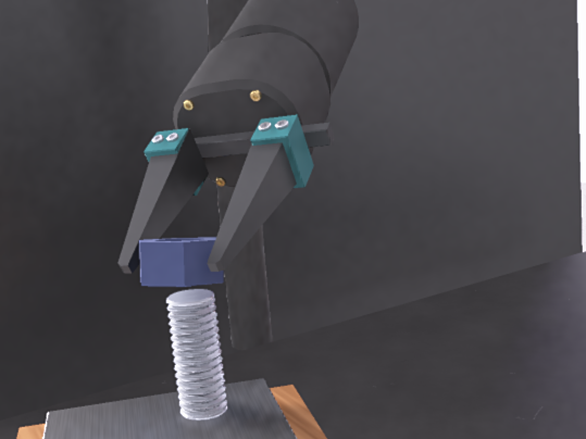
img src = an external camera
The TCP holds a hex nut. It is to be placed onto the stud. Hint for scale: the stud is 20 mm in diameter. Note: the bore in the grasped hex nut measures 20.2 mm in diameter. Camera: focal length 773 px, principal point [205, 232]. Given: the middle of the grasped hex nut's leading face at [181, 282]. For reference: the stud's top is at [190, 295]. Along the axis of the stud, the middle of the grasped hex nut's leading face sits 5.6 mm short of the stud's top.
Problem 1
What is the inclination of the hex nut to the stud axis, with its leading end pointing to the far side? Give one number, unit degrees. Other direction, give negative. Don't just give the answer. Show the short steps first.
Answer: If it were straight, the hex nut would be seen about 76° from end-on
It's seen about 84° from end-on
Its upper end leans 84 - 76 = 8° to the far side, so its leading end points to the near side
Final answer: -8
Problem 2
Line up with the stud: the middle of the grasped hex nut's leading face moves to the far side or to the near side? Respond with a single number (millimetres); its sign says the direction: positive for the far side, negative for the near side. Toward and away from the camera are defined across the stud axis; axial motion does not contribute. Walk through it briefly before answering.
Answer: Leading end at [181, 282], stud at [190, 295]
Gap along the axis ≈ 5.6 mm
Pushed straight on, it lands at [182, 295]
Its miss has a component of 1.0 px to the far side
Scale that way ≈ 0.67 px/mm
Offset = 1.0 / 0.67 = 1.5 mm
Final answer: -1.5
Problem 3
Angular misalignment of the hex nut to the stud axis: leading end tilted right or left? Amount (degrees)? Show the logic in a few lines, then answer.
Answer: Leading end at [181, 282]
10 mm back along its center line: [180, 257]
If it were straight, that would be at [178, 257]
The difference has a component of 2.3 px right
At about 2.5 px/mm, that's 2.3 / 2.5 = 0.9 mm
Its upper end leans asin(0.9 / 10) = 5° that way, so its leading end points left
Final answer: Left, 5 degrees
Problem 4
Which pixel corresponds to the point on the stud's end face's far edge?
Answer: [189, 289]
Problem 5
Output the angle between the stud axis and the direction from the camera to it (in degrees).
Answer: 74 degrees
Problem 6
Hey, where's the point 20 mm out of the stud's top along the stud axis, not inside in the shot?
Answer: [184, 247]
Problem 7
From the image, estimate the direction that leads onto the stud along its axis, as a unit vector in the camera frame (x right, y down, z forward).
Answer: [0.11, 0.98, 0.19]
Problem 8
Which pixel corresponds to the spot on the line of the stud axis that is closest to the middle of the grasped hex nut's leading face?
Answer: [188, 282]
